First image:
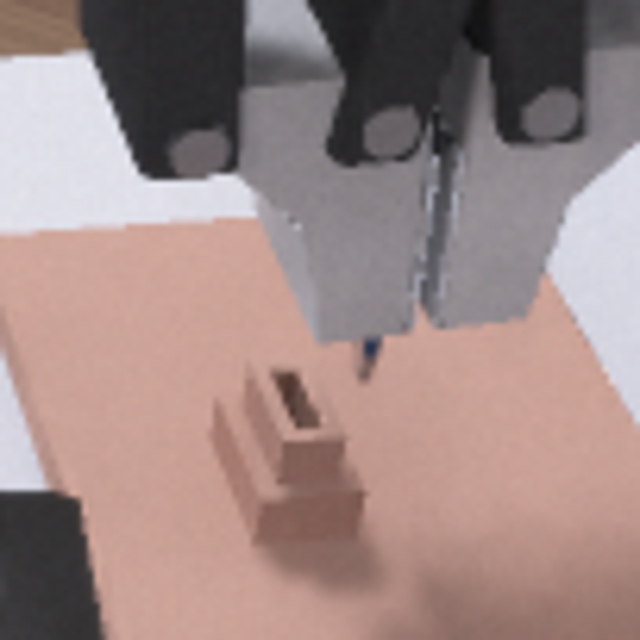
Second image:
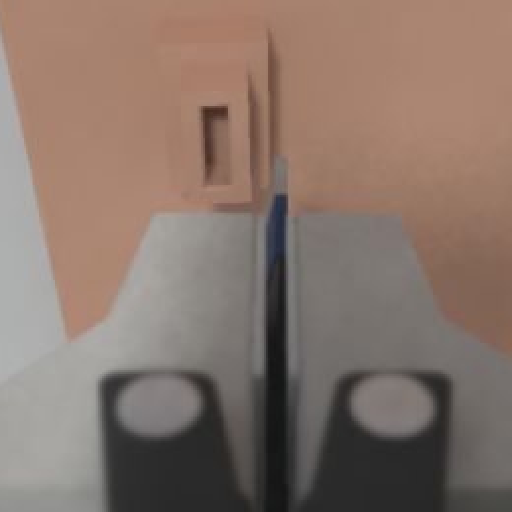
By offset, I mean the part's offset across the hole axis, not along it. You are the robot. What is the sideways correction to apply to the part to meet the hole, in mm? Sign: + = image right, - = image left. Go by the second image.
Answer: -5.0 mm

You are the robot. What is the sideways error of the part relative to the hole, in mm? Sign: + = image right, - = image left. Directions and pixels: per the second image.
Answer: +5.0 mm

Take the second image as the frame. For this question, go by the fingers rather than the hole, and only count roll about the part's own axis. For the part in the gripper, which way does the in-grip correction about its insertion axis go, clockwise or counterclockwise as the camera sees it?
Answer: counterclockwise

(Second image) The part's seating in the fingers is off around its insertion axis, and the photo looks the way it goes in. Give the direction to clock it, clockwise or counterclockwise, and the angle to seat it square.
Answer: counterclockwise, 9°

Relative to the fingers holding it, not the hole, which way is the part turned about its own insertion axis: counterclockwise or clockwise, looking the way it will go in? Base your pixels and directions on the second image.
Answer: Clockwise

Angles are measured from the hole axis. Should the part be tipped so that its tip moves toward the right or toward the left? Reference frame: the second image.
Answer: Its tip should move toward the left.

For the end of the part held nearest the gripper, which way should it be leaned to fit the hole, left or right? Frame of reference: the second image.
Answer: right

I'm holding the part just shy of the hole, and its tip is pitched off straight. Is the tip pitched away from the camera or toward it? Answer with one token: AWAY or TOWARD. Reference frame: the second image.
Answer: TOWARD

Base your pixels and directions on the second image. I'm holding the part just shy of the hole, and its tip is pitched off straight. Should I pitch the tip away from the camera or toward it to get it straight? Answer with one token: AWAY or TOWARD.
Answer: AWAY

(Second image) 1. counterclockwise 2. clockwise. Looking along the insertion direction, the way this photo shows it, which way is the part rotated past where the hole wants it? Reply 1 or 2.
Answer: 2
